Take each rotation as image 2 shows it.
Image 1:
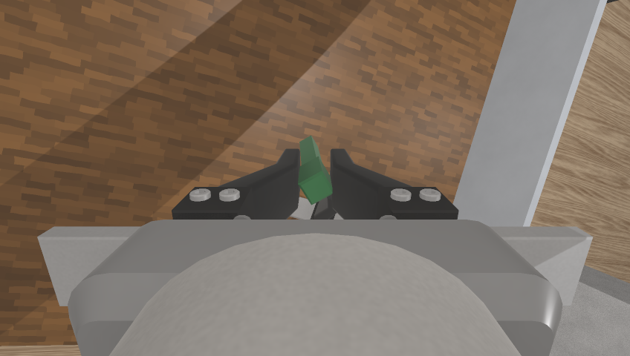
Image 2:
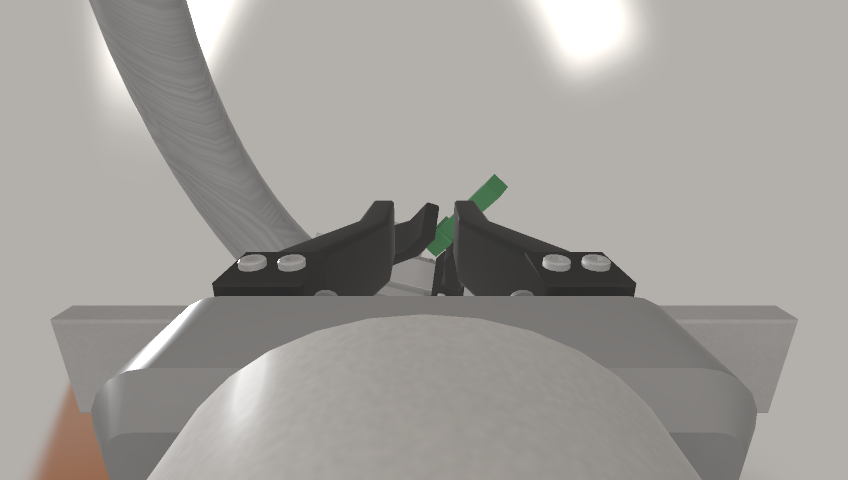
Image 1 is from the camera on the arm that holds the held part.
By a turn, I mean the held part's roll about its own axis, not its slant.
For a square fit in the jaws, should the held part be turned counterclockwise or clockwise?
counterclockwise
